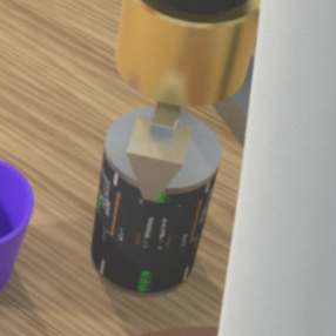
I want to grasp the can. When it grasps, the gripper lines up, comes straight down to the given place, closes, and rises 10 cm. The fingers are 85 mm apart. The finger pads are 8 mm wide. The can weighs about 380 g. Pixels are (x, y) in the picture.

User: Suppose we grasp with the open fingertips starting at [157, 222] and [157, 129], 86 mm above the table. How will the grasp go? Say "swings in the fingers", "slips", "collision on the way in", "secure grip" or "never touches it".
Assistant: secure grip
